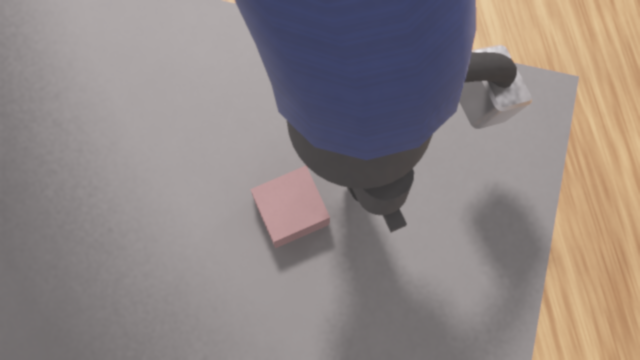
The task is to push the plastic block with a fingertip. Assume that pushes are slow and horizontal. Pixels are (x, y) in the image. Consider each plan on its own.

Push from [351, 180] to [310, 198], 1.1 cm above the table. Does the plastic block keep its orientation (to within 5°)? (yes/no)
yes

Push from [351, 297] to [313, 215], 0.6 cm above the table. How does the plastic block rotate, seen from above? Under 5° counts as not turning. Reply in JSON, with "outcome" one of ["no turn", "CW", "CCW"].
{"outcome": "CCW"}

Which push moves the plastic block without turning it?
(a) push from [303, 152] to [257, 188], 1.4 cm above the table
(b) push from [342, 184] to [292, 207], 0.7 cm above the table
(b)

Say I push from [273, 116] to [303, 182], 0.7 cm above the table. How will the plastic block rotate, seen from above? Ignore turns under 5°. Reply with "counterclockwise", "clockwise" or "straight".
clockwise

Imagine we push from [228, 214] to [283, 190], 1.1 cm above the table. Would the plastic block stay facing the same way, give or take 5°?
No.

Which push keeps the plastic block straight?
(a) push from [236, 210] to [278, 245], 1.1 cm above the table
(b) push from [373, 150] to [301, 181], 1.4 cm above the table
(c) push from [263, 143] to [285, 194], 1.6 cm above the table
(c)

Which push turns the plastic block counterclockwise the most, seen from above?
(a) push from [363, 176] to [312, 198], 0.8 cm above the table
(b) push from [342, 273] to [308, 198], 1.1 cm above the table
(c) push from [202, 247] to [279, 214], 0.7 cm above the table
(b)
